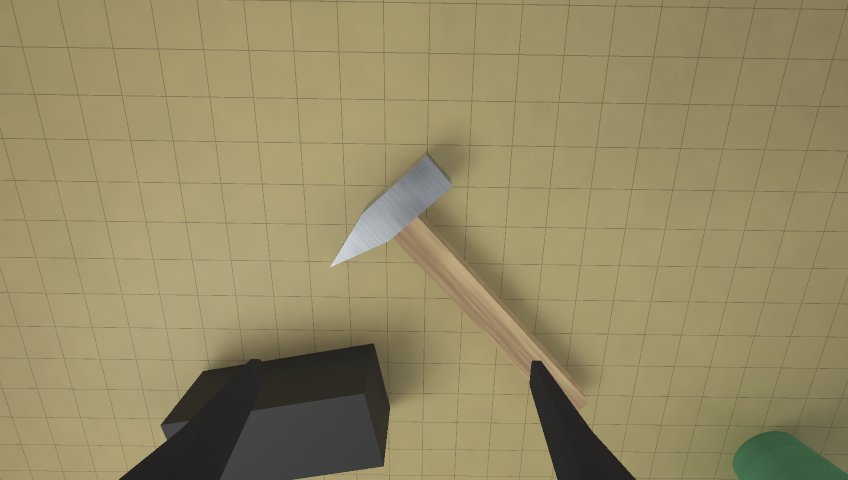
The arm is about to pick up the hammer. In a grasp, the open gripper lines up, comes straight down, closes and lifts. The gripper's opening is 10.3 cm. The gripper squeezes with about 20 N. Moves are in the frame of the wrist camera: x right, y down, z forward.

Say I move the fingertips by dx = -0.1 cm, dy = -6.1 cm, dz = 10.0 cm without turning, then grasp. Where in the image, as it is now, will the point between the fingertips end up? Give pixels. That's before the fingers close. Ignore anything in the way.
[405, 222]

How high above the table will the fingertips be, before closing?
2.0 cm

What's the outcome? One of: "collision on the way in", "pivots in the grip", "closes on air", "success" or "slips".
success
